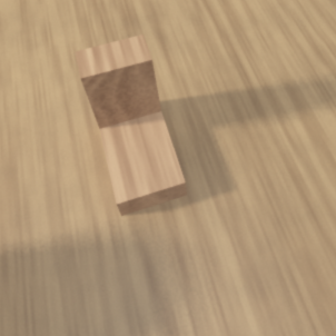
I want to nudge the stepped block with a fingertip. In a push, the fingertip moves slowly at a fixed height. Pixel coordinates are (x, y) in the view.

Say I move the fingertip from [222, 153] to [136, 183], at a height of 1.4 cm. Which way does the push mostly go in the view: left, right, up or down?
left

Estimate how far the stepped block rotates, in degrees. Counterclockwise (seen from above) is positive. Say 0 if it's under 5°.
-33
